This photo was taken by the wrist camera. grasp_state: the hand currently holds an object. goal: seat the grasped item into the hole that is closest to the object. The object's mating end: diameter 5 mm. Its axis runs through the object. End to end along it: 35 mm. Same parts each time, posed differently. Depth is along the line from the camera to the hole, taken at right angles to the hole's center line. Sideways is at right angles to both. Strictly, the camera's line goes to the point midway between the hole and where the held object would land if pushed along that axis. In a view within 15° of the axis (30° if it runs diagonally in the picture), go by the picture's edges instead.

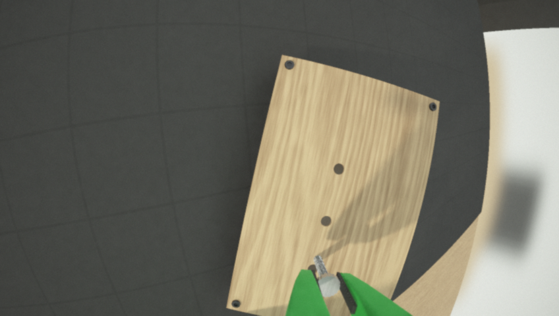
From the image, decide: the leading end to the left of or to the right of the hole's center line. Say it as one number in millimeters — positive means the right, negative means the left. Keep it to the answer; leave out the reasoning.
5
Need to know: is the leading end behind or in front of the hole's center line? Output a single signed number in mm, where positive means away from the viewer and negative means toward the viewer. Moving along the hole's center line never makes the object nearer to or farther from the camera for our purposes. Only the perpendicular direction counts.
-6
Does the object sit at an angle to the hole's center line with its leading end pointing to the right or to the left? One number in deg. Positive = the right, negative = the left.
0.0
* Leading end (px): (317, 258)
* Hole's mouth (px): (312, 269)
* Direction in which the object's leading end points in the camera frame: [-0.01, -0.01, 1.00]

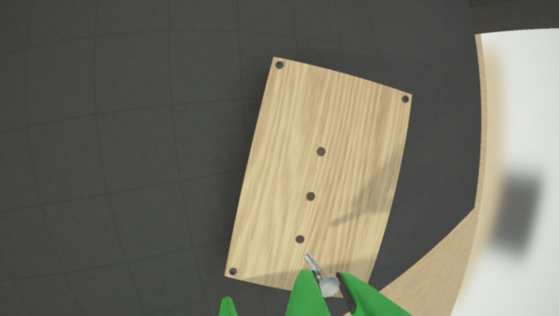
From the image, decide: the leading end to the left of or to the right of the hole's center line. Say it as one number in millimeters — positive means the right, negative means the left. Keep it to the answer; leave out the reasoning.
2
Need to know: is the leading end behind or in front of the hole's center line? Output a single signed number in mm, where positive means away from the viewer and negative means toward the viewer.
2
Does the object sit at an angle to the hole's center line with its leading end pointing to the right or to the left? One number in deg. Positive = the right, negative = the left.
-9.3
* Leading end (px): (307, 256)
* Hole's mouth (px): (300, 239)
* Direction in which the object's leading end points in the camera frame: [-0.19, -0.08, 0.98]

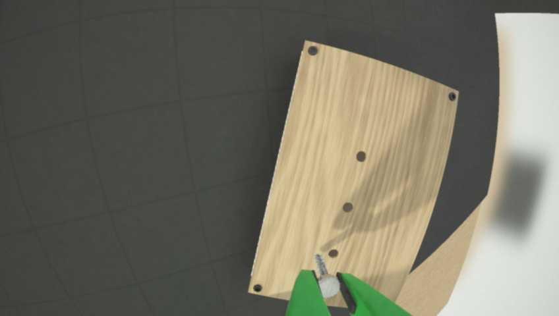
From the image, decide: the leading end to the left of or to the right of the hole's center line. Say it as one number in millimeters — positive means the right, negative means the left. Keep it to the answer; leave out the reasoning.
-9
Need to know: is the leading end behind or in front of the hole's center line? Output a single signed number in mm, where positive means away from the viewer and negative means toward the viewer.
-4
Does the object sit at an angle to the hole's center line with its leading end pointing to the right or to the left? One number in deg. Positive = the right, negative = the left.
-1.2
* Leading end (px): (318, 257)
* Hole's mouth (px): (333, 253)
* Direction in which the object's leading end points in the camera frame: [0.01, -0.06, 1.00]

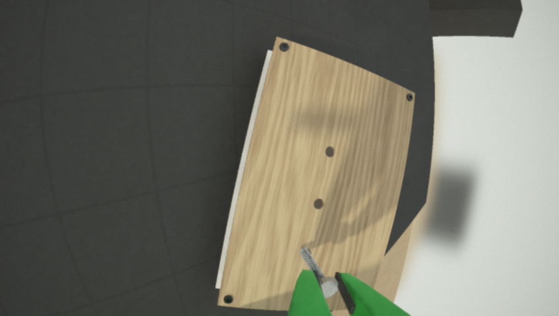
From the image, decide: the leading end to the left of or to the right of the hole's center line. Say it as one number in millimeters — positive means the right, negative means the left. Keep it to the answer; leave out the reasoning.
-3
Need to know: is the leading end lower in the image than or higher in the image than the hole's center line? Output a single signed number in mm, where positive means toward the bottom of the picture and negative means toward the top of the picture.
-3
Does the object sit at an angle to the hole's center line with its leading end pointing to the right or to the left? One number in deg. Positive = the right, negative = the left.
-0.5
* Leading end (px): (303, 250)
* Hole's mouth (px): (306, 253)
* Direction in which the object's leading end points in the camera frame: [-0.26, -0.25, 0.93]

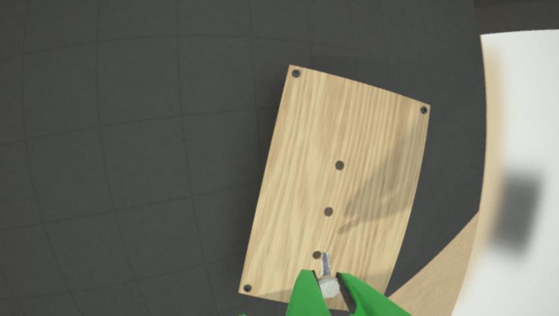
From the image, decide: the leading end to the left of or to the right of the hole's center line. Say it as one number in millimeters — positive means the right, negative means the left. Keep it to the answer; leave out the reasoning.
5
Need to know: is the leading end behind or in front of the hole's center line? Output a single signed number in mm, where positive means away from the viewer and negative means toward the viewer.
-6
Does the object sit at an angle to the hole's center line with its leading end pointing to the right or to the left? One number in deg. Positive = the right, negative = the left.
9.4
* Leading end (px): (325, 255)
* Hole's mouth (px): (317, 255)
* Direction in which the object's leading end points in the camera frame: [0.13, -0.11, 0.99]

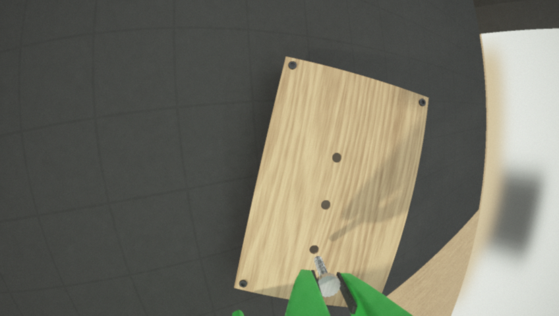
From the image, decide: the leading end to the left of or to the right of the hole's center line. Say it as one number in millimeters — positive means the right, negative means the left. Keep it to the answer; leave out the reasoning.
0
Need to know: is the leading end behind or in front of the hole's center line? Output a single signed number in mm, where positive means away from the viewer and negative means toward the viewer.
0
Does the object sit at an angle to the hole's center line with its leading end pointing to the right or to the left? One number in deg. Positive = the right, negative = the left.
0.0
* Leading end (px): (317, 259)
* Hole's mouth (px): (314, 249)
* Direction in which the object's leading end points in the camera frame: [0.00, 0.00, 1.00]

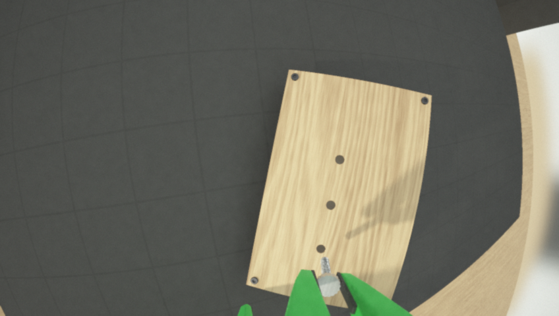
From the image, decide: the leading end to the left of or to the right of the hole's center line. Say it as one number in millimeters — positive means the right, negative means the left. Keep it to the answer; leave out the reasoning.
3
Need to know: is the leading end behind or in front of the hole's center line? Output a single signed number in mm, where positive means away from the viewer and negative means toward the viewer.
1
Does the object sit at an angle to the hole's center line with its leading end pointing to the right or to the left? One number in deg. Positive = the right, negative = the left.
-3.9
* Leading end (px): (324, 260)
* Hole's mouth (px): (320, 249)
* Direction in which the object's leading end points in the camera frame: [0.12, 0.02, 0.99]

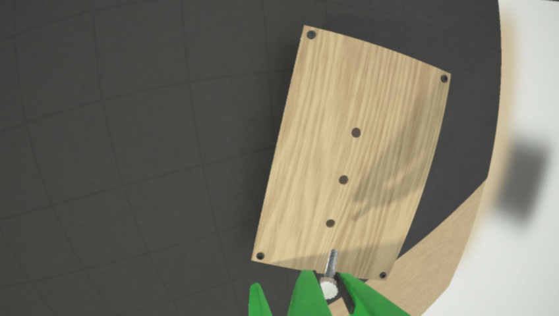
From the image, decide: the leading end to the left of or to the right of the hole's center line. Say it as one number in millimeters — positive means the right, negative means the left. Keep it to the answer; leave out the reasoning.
-3
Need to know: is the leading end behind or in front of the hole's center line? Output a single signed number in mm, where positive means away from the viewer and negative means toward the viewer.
6
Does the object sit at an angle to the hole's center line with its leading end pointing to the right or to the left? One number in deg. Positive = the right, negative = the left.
15.6
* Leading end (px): (334, 252)
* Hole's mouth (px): (330, 223)
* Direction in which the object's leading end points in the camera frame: [0.30, -0.22, 0.93]
